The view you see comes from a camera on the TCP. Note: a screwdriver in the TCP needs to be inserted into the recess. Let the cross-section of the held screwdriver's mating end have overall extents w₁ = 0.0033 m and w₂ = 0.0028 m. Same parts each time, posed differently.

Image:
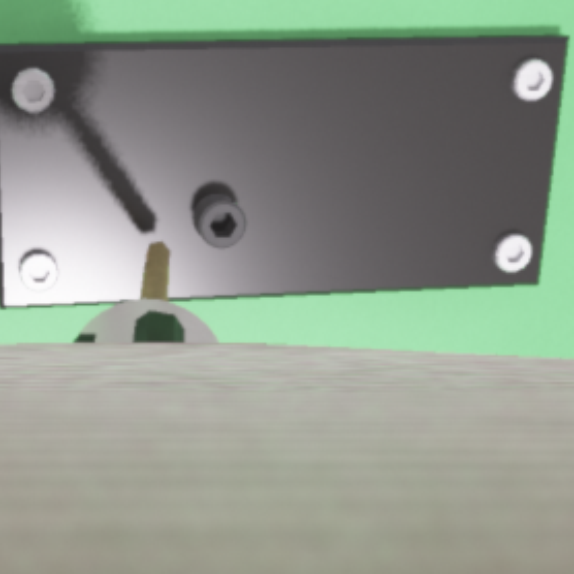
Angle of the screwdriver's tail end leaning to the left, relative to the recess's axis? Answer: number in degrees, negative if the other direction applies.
+10.8

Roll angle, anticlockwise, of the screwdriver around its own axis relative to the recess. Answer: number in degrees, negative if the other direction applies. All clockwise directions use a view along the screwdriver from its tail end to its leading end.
+12.0

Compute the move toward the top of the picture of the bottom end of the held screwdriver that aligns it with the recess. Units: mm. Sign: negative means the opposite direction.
+2.9

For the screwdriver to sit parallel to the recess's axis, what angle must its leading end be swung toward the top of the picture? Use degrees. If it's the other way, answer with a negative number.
+1.3

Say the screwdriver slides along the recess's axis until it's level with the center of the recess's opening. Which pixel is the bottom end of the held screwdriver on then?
(156, 249)

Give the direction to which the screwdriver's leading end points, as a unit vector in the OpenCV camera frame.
[0.03, -0.37, 0.93]

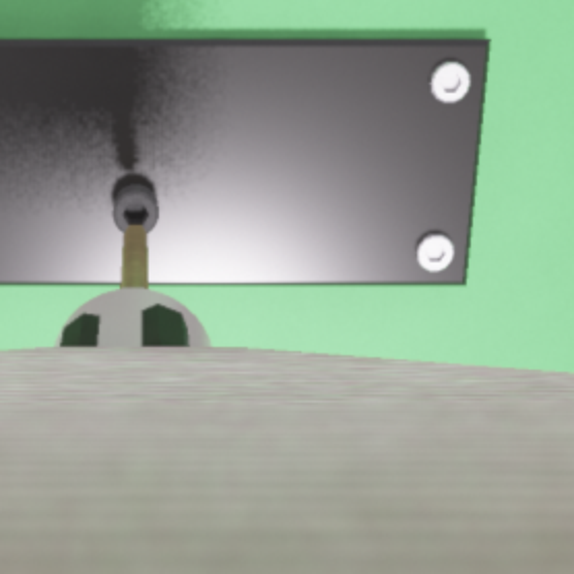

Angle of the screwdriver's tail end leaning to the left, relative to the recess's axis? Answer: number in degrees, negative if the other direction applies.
0.0

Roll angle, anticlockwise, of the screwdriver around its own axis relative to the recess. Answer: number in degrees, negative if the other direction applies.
0.0

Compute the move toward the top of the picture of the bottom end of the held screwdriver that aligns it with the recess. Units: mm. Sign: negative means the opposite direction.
0.0

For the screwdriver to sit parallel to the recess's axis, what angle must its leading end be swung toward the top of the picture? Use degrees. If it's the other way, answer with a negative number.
0.0

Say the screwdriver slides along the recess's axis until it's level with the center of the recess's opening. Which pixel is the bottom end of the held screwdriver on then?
(135, 214)

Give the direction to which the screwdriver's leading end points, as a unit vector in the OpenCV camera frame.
[0.00, -0.39, 0.92]

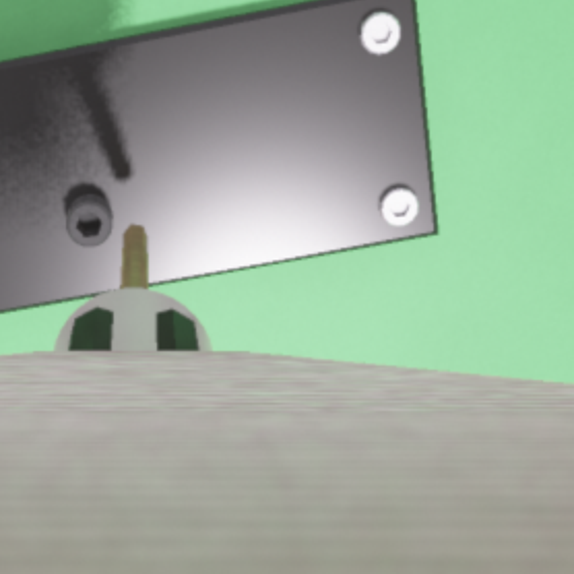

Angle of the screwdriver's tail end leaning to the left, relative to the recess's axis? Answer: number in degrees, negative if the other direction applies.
+0.1

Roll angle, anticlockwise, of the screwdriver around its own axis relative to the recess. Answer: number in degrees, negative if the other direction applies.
-19.6

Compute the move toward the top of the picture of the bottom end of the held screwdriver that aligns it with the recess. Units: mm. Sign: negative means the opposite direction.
-1.1

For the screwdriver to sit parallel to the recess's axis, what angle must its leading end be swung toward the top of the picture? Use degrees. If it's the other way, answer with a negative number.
+0.4

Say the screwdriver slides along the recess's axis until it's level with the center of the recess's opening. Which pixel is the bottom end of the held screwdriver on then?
(135, 217)

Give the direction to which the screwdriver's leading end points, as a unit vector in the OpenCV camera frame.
[0.00, -0.39, 0.92]

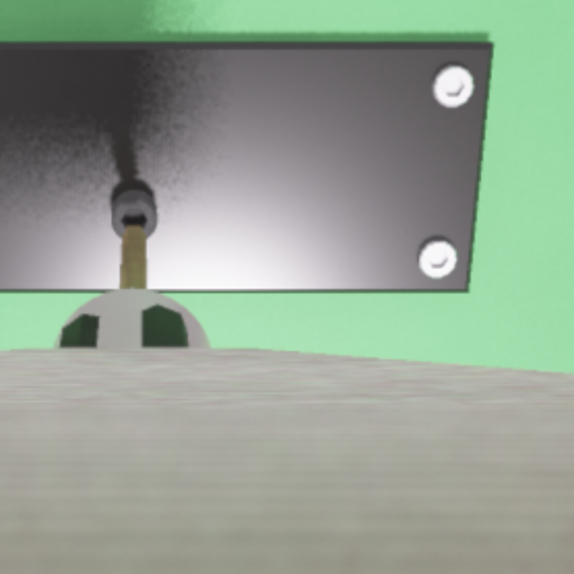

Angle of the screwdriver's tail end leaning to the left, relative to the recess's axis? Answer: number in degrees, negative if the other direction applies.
-0.1

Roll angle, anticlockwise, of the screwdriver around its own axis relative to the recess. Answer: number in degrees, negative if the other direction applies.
0.0

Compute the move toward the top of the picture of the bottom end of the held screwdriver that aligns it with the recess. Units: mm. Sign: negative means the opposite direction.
0.0

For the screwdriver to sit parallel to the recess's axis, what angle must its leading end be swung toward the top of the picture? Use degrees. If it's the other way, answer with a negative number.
+0.1

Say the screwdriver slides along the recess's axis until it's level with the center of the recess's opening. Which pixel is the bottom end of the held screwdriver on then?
(134, 220)

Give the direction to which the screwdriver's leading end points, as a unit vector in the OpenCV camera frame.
[0.00, -0.39, 0.92]

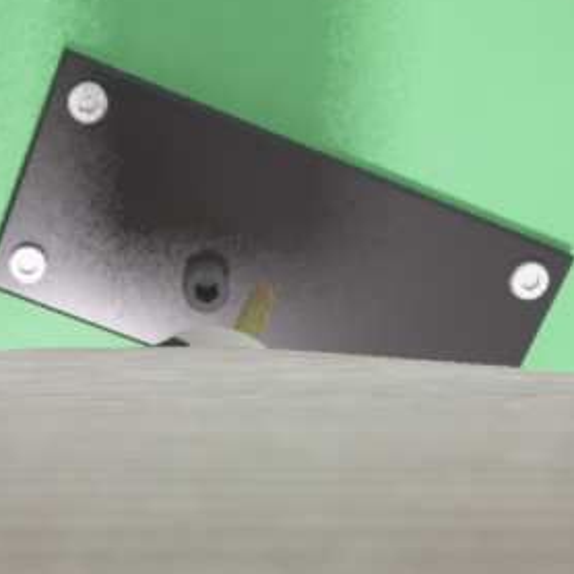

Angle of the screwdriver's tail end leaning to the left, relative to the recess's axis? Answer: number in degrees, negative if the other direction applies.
+11.7

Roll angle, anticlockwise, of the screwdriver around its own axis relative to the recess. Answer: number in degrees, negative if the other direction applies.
+8.1

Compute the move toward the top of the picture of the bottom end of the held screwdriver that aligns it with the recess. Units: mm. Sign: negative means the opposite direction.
-1.6

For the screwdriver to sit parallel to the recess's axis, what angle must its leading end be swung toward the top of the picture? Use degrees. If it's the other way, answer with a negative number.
+1.1

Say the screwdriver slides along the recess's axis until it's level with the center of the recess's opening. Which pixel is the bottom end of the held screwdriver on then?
(255, 279)

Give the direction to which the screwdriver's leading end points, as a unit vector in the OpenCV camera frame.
[0.18, -0.32, 0.93]

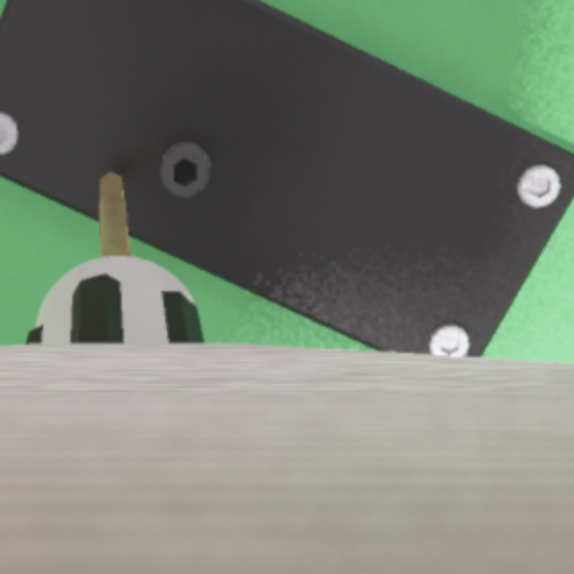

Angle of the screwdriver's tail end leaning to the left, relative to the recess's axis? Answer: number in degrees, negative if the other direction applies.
-5.1

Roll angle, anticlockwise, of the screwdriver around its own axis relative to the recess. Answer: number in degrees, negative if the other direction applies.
+2.3

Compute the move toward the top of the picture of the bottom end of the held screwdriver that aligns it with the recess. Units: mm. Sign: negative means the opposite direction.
+1.1

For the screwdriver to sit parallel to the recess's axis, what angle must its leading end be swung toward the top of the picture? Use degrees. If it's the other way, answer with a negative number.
-5.6

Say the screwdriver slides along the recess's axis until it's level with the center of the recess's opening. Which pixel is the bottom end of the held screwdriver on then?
(112, 181)

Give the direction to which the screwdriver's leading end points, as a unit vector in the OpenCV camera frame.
[-0.03, -0.45, 0.89]
